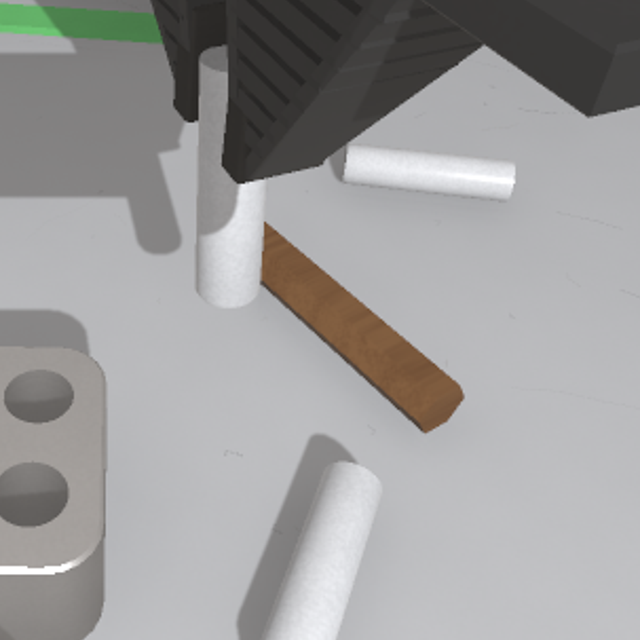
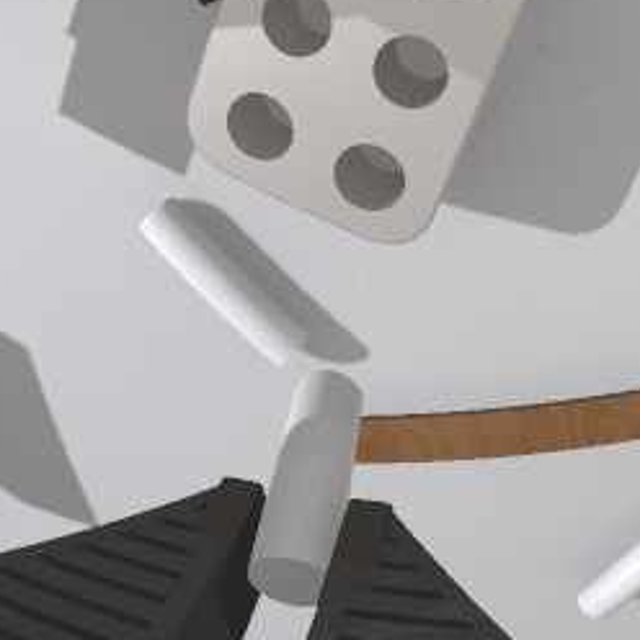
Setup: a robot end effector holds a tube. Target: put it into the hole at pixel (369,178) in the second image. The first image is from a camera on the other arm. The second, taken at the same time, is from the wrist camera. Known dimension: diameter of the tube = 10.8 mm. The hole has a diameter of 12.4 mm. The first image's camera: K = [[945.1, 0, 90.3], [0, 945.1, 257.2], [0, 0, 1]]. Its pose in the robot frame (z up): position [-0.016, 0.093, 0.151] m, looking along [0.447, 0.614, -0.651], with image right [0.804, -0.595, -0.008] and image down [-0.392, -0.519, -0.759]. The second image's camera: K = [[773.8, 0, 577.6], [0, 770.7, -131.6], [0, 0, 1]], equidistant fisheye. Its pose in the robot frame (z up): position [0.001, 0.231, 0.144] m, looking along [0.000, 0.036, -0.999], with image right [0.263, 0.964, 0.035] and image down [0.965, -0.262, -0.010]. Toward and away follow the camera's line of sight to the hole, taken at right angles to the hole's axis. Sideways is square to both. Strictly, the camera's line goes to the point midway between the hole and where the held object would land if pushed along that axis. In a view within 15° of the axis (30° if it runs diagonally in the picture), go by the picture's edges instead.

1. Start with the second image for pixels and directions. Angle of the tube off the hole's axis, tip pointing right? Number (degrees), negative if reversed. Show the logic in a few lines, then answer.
Tip at [330, 392]
30 mm back along its center line: [304, 520]
If it were straight, that would be at [279, 516]
The difference has a component of 23.7 px right
At about 7.76 px/mm, that's 23.7 / 7.76 = 3.1 mm
Its back end leans asin(3.1 / 30) = 6° that way, so its tip points left
Answer: -6

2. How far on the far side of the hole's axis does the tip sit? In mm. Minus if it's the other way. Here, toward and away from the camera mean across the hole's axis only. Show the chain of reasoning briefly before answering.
The second image: tip at [330, 392], hole at [369, 178]
The first image: tip at [227, 290], hole at [38, 395]
Let g be the gap along the axis, d the offset away from the second image's camera, and s the offset to the right in the second image
s ≈ 9.7 mm
In the second image it looks 35.7 mm out along the axis: 0.44 g + 0.89 d - 0.07 s = 35.7
In the first image it looks 15.1 mm out along the axis: 0.66 g - 0.14 d + 0.74 s = 15.1
Solving: g = 18.7 mm, d = 31.6 mm
Answer: 31.6
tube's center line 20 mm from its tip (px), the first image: [231, 188]
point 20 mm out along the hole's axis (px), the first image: [33, 314]
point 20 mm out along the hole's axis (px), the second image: [339, 228]
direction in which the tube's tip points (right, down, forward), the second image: [-0.15, 0.01, 0.99]
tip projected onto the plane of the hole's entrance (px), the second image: [355, 334]
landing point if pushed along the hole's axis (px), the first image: [218, 366]

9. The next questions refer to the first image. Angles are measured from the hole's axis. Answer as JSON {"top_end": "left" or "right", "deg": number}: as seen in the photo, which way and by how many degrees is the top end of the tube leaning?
{"top_end": "left", "deg": 2}

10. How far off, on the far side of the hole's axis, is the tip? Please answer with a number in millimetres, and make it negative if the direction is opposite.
8.4

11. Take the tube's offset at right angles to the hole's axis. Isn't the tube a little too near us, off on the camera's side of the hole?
No
